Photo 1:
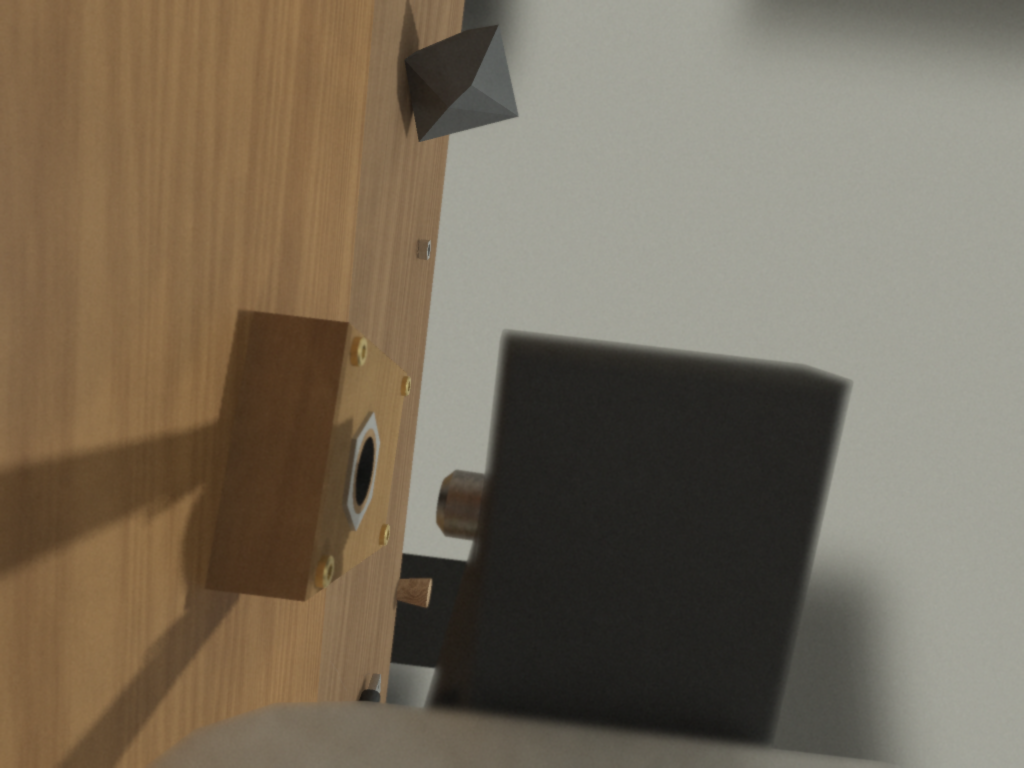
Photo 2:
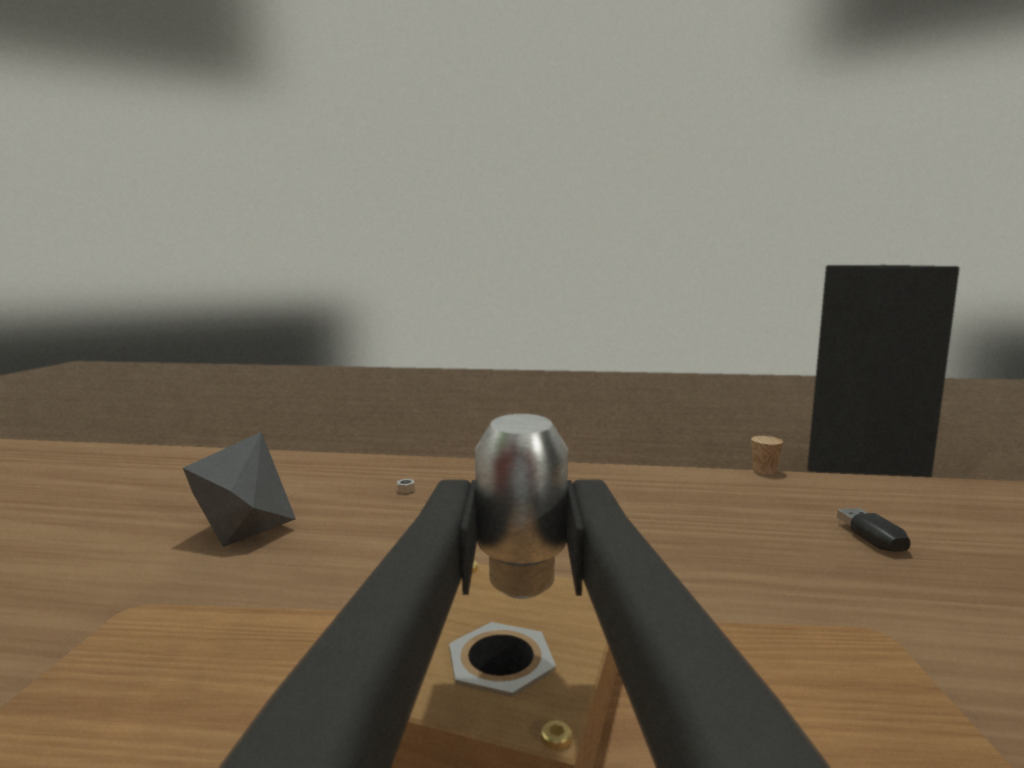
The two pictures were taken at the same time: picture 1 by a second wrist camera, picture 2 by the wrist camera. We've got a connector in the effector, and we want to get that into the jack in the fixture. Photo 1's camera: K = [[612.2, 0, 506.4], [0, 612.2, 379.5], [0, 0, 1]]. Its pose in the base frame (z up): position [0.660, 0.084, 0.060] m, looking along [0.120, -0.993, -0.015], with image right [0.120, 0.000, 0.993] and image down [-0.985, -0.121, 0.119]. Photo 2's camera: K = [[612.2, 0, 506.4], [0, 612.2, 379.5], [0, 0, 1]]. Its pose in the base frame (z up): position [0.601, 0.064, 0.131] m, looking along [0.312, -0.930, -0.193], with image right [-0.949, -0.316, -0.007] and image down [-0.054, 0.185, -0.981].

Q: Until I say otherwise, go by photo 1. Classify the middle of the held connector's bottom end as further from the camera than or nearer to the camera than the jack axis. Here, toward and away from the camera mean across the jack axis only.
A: further

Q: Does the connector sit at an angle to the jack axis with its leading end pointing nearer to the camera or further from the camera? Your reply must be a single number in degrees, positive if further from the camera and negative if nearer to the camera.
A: 4

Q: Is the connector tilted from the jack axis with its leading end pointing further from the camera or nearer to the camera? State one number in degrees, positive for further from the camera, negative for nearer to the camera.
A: 4
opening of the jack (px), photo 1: (365, 470)
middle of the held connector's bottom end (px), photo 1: (441, 501)
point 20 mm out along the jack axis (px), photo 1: (440, 480)
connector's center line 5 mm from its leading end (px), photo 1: (459, 504)
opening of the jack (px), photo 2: (501, 654)
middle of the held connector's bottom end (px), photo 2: (521, 585)
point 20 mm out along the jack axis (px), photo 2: (500, 588)
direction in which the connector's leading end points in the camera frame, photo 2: [0.01, 0.97, 0.26]
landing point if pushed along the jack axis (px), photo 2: (522, 653)
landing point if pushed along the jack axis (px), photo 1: (363, 491)

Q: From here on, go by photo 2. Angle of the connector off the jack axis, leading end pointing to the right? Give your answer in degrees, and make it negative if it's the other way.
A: 0
